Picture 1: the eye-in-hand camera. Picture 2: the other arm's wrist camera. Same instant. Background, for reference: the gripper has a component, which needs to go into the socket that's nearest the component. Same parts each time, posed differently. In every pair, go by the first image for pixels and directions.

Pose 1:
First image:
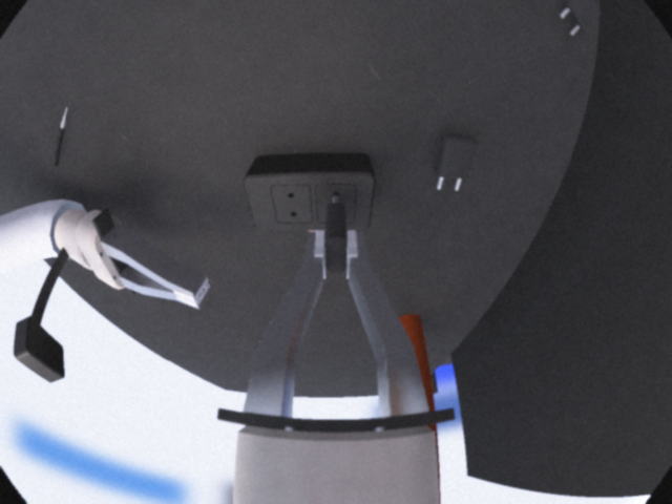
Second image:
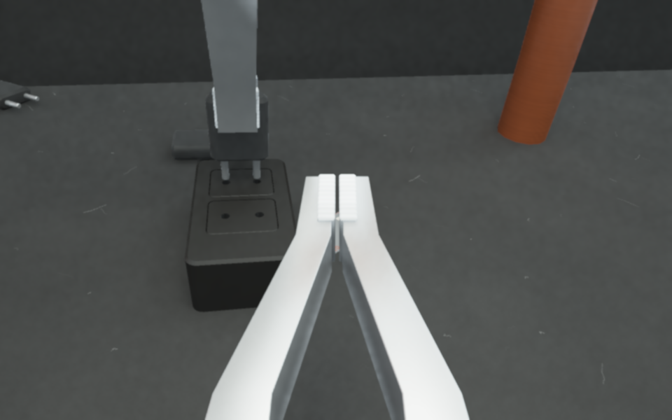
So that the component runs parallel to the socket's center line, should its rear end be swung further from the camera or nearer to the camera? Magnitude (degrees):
0°

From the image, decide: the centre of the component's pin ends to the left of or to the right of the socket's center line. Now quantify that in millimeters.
0.0 mm

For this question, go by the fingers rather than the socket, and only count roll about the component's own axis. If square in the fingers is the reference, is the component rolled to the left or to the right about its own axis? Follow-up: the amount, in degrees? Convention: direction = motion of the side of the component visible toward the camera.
0°

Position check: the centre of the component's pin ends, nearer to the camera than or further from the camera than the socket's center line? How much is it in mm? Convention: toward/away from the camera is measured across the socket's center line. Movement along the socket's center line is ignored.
0.0 mm

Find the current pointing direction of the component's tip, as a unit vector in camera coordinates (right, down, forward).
[0.00, -0.74, 0.67]

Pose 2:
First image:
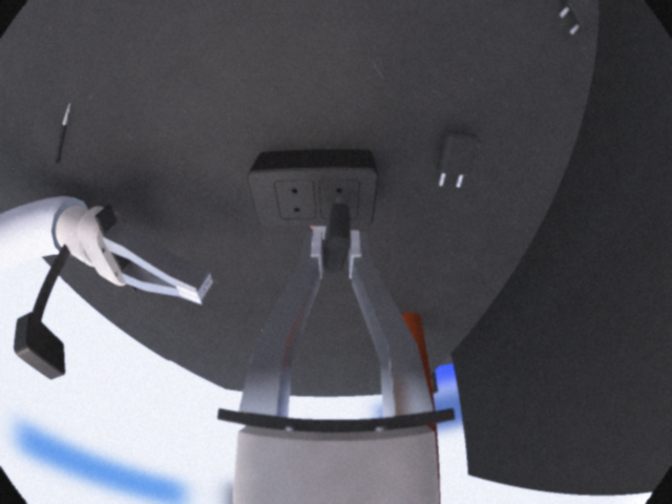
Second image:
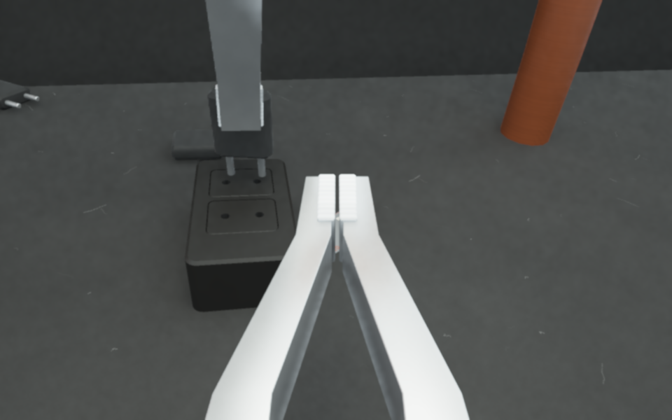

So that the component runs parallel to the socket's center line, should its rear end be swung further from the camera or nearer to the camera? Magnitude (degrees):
further, 2°

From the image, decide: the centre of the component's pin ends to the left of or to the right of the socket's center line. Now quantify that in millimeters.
left, 1.9 mm

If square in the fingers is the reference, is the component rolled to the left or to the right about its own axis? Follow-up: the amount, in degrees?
right, 11°

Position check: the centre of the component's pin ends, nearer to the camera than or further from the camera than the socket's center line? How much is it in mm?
further, 3.3 mm

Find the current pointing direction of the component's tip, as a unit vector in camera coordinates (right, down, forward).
[0.02, -0.72, 0.70]

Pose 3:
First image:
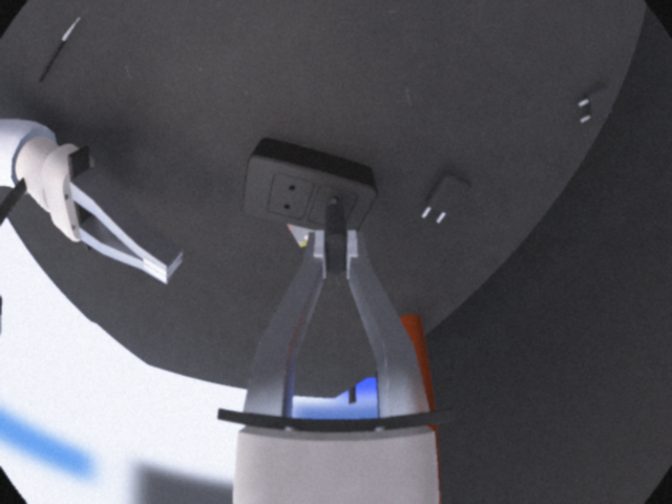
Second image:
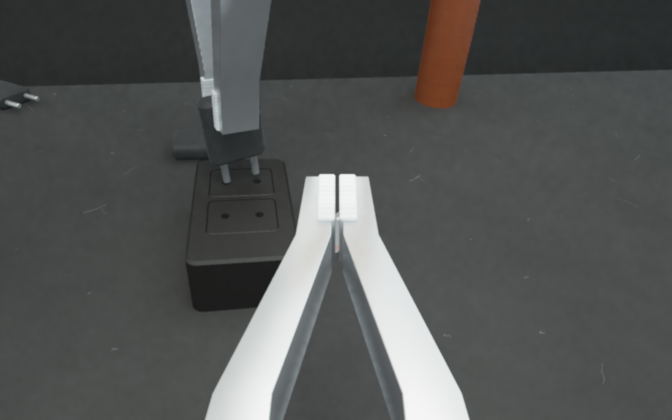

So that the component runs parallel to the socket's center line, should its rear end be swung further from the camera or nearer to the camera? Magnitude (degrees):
further, 6°

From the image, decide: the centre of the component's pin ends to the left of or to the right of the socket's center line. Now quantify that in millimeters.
right, 1.7 mm

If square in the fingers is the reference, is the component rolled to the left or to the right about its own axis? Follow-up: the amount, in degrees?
0°

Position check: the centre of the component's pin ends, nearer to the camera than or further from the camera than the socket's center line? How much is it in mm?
further, 0.7 mm

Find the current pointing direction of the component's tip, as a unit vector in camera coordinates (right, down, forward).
[-0.03, -0.67, 0.74]

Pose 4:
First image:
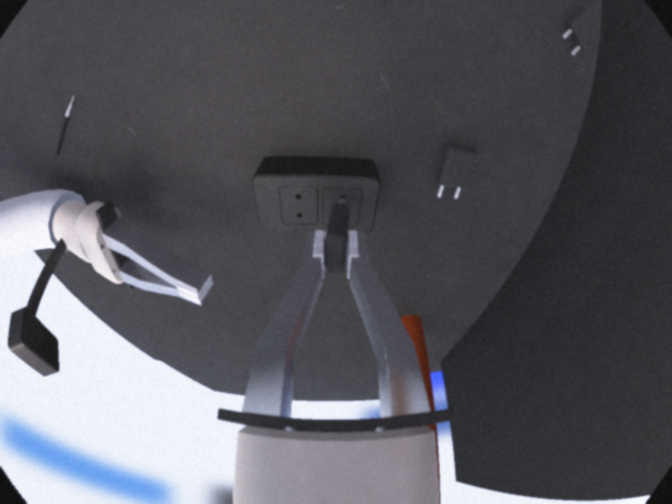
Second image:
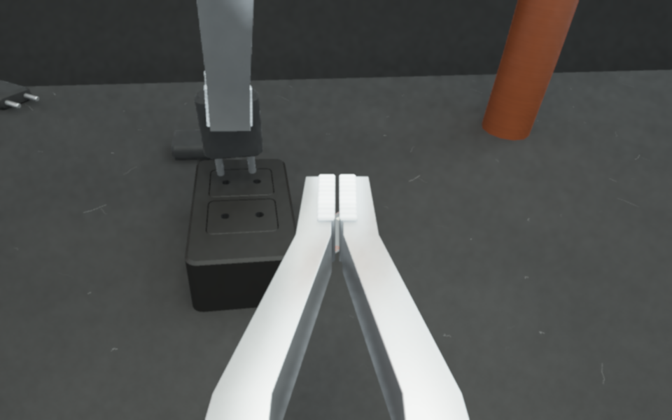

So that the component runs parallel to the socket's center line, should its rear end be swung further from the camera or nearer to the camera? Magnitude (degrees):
further, 3°

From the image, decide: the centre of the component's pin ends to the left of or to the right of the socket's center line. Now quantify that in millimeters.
0.0 mm

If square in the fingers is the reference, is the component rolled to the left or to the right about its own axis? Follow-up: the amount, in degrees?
right, 2°

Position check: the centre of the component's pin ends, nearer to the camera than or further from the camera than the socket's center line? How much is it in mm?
nearer, 2.6 mm

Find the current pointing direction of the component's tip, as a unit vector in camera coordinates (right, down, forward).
[0.10, -0.69, 0.72]

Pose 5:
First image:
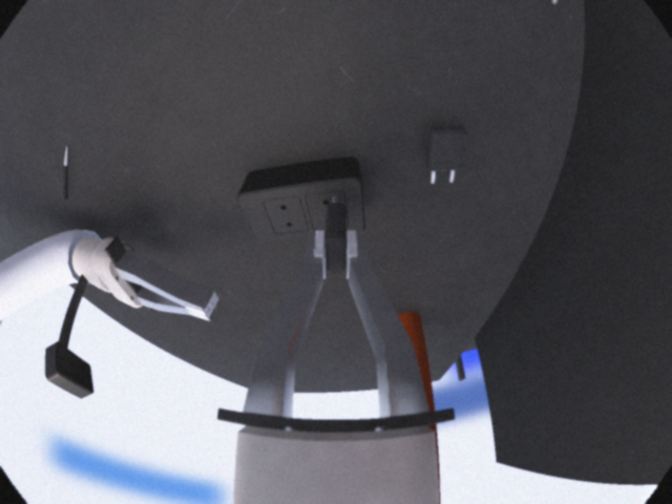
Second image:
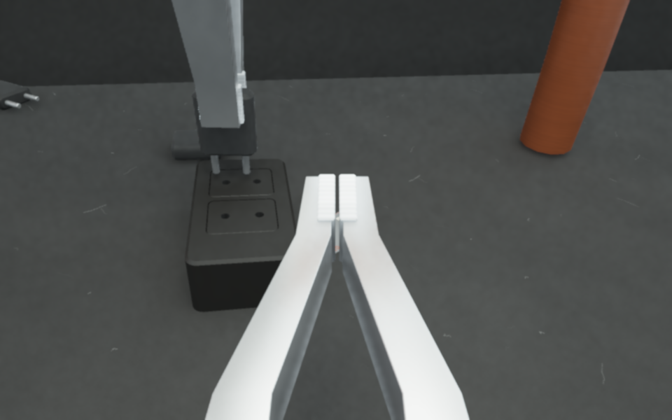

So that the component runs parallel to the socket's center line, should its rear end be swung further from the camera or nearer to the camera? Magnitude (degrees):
further, 2°

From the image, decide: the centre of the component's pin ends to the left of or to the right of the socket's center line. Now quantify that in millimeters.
right, 6.5 mm

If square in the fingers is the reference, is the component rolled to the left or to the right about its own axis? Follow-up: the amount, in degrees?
0°

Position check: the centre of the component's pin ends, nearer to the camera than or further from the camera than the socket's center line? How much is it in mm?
nearer, 7.0 mm

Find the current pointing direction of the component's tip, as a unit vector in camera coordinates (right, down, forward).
[0.00, -0.74, 0.67]
